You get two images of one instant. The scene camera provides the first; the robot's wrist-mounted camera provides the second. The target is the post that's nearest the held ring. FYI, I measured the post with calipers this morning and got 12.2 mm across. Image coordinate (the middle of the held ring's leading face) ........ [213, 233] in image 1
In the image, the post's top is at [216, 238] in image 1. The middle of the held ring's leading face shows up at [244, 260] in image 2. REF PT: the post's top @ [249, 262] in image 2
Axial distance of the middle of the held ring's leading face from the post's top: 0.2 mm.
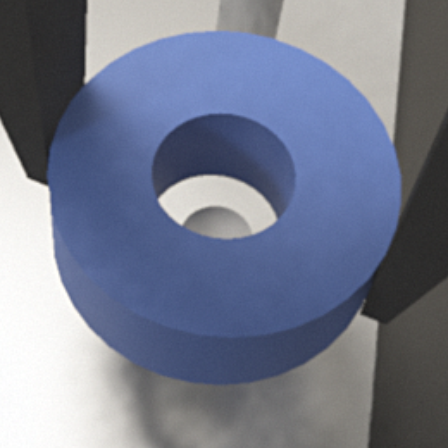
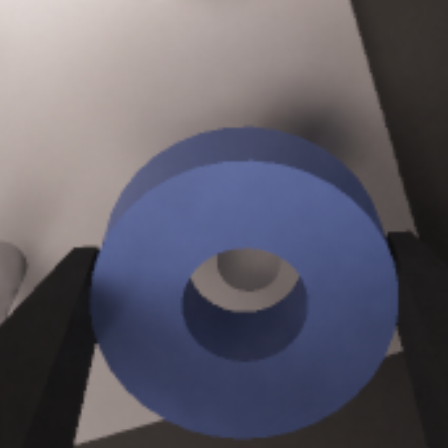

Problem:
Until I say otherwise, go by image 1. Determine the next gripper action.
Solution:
It's lined up and straight, so slide it straight on.
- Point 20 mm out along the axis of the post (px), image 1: [227, 178]
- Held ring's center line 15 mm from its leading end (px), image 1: [221, 188]
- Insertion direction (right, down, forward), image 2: [-0.04, -0.32, 0.95]
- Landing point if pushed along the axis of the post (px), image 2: [244, 259]
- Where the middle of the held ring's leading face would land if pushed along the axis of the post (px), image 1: [213, 233]
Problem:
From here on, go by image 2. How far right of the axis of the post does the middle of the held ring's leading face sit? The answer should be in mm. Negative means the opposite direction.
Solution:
-0.8
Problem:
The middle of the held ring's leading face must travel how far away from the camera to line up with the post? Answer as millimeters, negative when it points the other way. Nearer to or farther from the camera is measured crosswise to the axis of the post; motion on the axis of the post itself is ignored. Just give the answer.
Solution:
+0.6
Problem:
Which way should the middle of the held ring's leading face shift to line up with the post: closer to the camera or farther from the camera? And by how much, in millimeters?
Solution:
Farther, 0.6 mm
